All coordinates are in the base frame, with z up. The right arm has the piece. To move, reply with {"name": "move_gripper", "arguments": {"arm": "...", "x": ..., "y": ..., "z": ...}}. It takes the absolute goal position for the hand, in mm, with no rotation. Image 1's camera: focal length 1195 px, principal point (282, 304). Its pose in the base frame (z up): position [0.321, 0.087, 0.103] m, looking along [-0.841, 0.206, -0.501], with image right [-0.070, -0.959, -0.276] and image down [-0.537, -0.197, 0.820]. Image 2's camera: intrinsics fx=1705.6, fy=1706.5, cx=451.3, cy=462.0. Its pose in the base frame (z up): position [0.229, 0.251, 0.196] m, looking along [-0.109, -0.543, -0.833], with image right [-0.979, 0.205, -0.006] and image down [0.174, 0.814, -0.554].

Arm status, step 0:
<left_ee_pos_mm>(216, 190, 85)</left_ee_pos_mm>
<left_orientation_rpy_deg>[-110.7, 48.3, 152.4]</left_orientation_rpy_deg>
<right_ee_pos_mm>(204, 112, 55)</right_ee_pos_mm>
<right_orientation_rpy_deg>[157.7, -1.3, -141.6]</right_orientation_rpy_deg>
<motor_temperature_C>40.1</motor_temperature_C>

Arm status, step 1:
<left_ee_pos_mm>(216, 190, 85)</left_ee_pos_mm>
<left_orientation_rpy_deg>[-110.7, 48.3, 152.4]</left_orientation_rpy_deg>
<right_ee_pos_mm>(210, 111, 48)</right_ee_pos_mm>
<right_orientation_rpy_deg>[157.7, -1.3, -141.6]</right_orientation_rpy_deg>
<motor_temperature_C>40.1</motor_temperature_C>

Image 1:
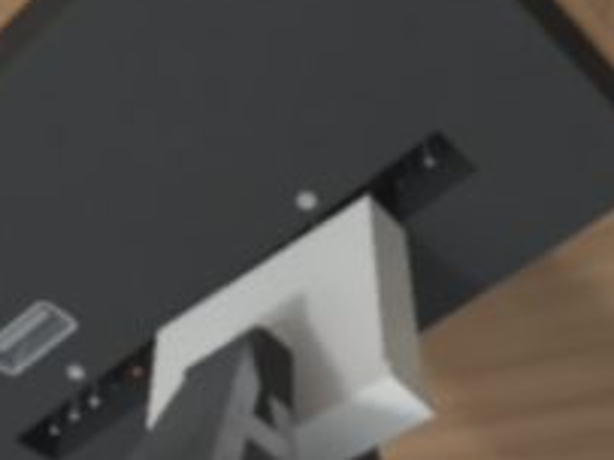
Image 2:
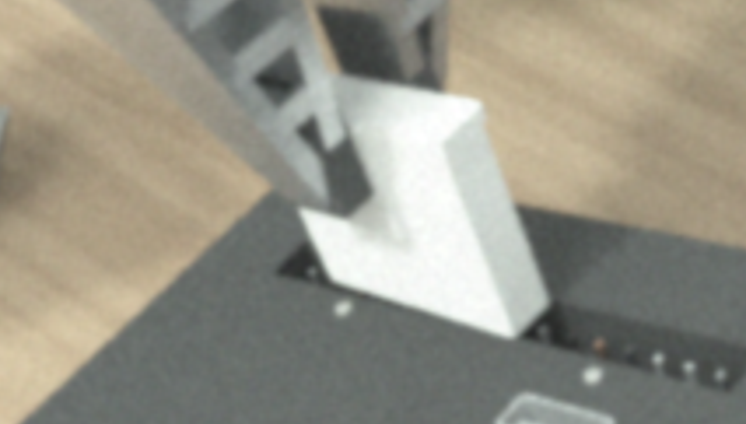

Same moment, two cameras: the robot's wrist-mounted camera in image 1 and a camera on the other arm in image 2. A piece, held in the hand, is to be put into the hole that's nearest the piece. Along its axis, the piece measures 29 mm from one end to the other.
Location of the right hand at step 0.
(204, 112, 55)
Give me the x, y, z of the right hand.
(210, 111, 48)
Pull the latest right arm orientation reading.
[157.7, -1.3, -141.6]
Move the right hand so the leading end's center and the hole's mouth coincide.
{"name": "move_gripper", "arguments": {"arm": "right", "x": 217, "y": 104, "z": 44}}
